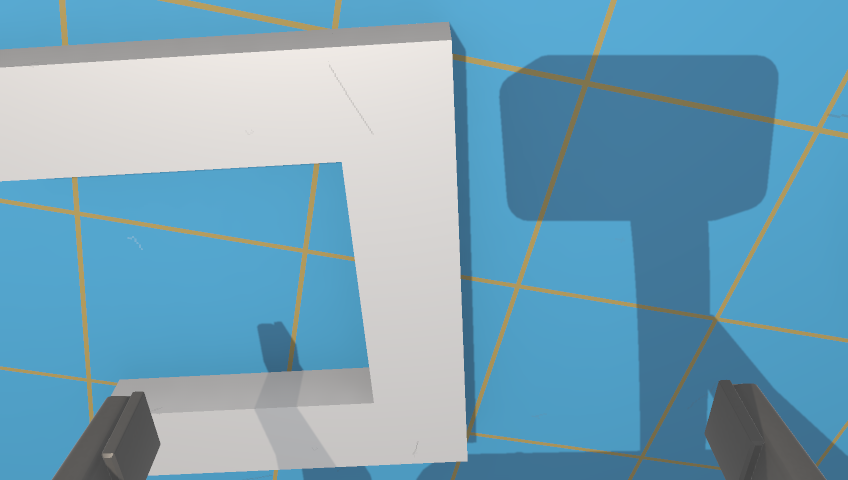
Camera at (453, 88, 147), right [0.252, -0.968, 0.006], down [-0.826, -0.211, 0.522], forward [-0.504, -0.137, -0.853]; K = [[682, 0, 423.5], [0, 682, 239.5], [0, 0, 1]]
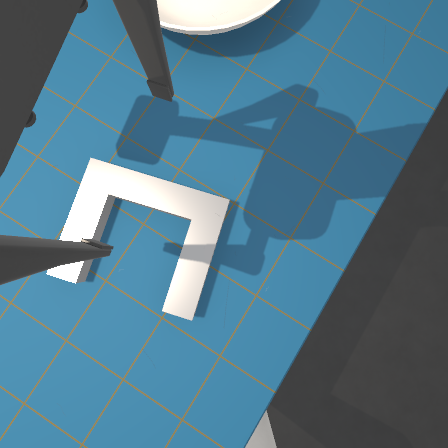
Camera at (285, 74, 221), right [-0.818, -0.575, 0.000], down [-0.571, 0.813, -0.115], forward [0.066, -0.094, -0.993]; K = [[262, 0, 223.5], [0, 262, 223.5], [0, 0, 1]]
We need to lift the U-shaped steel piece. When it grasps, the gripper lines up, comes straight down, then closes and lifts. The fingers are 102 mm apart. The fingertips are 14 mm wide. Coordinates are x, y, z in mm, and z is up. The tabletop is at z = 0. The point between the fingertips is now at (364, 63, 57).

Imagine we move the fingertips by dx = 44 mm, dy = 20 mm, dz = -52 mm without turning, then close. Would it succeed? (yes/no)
no

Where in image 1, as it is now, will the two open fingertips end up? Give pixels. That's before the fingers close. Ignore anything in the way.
(150, 73) and (633, 63)
